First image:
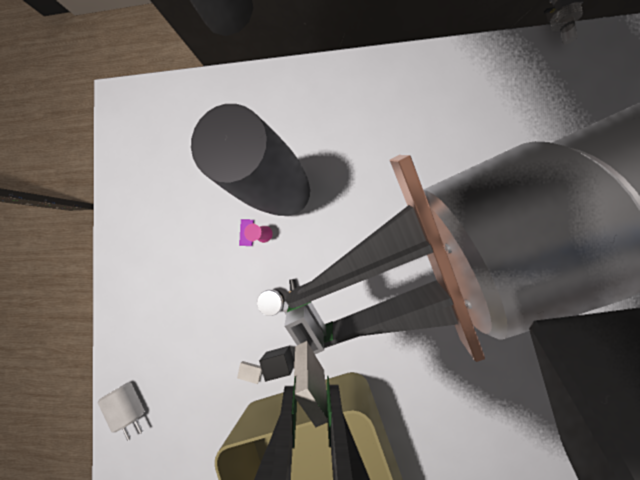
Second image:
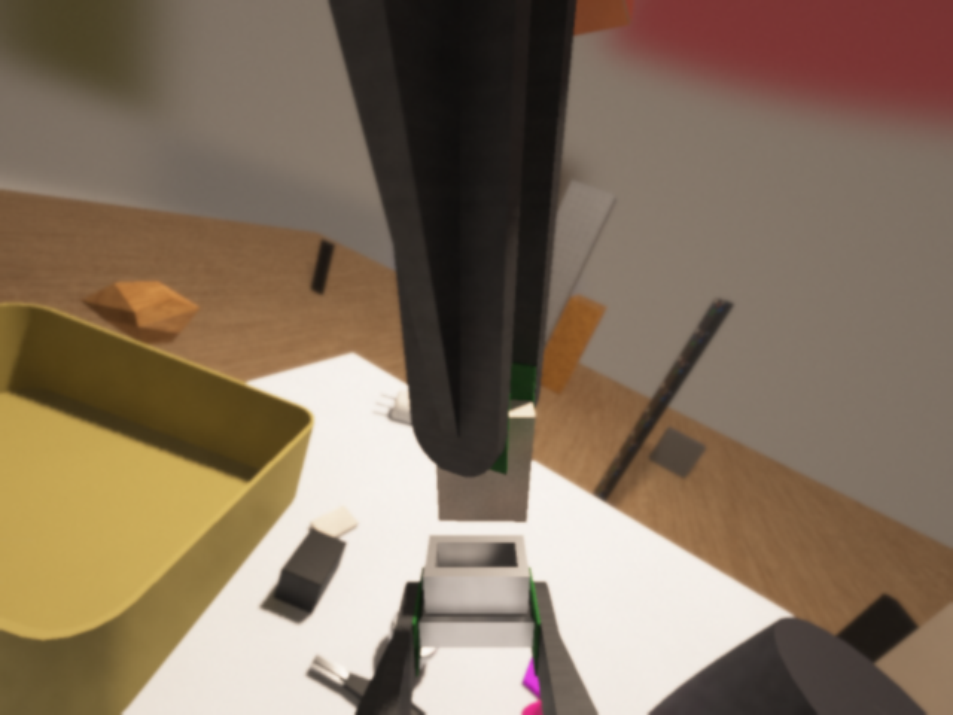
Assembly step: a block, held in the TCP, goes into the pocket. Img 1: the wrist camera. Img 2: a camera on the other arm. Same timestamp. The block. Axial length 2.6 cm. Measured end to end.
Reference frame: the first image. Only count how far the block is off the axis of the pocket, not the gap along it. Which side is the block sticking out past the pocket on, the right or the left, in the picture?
right
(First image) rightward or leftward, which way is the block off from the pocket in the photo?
rightward
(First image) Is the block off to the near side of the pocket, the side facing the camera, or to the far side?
near
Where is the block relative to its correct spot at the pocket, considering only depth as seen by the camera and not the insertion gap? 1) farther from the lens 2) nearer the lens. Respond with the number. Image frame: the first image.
2
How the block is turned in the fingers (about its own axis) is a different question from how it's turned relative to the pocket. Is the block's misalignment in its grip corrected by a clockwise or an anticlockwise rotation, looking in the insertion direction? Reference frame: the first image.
Clockwise
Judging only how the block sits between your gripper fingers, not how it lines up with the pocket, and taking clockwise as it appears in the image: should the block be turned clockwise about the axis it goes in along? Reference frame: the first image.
Yes
